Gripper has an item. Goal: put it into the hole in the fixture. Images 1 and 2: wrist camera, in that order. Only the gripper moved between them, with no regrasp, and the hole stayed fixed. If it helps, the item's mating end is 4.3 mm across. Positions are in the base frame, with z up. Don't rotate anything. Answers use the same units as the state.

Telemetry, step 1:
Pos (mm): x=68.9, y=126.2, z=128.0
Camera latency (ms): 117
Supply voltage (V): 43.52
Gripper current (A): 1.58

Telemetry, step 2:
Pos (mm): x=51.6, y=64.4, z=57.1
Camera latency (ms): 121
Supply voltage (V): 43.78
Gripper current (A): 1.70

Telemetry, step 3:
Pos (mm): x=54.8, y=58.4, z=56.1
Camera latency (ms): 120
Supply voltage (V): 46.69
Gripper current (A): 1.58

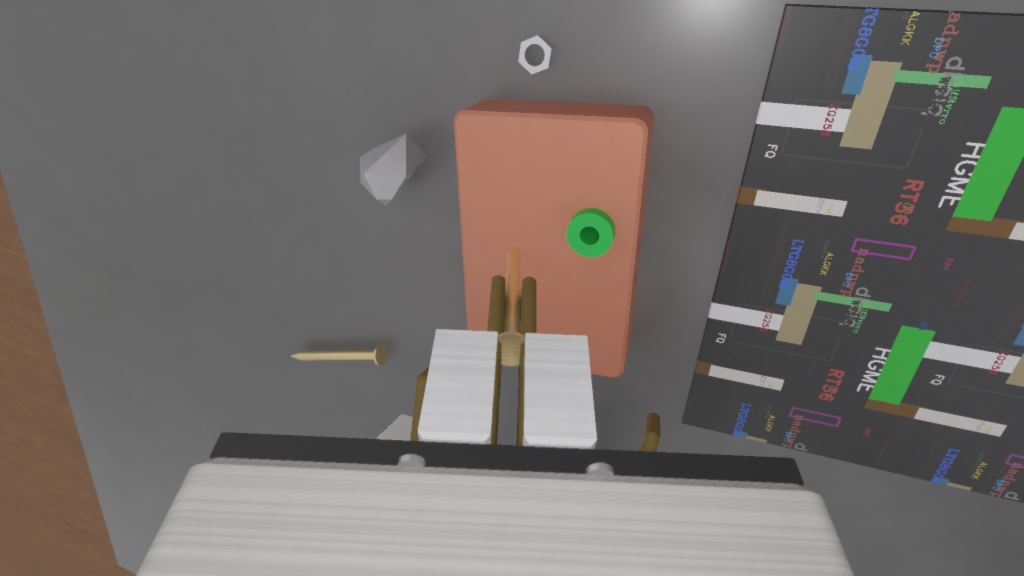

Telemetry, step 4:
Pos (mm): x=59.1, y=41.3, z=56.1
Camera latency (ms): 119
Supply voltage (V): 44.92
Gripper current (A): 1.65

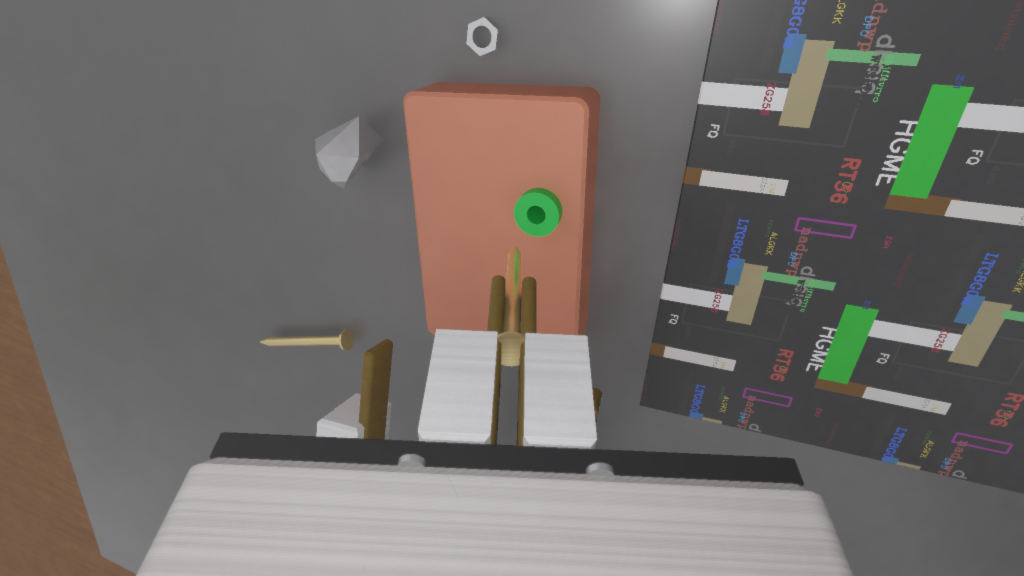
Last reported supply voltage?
44.92 V
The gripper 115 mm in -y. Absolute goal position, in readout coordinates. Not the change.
x=59.1, y=-73.7, z=56.1
